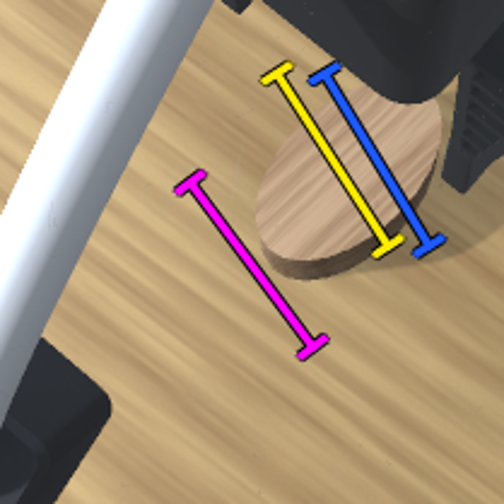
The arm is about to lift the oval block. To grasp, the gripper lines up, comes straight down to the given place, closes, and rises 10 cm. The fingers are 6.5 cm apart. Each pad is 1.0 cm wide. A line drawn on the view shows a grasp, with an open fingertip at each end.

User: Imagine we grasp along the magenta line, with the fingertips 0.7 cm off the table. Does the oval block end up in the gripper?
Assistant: No
